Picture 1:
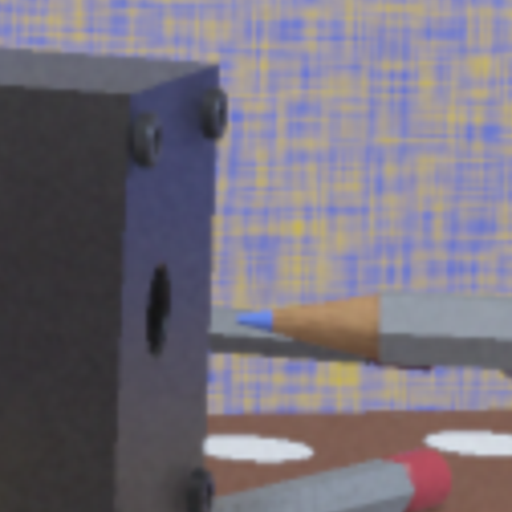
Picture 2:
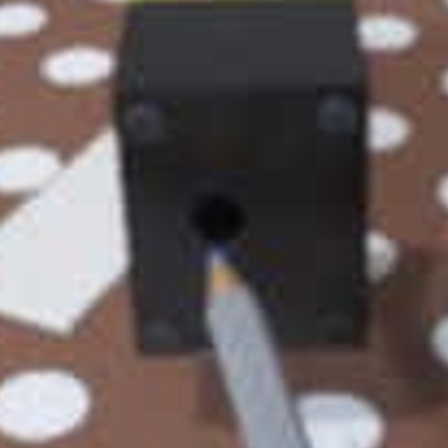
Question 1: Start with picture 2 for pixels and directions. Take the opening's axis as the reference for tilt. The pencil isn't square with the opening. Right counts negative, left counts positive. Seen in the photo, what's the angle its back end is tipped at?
-11°
